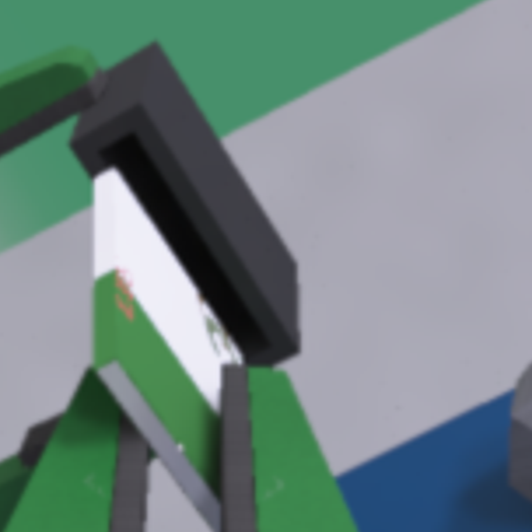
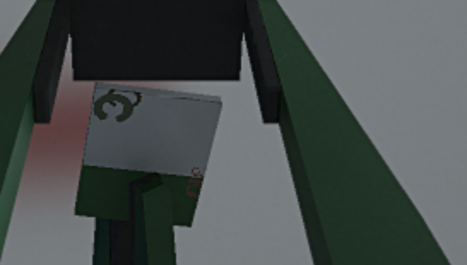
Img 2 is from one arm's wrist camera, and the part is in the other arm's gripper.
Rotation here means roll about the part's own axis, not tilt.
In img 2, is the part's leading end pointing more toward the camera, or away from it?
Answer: Toward

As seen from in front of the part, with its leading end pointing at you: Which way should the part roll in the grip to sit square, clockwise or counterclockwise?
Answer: Counterclockwise
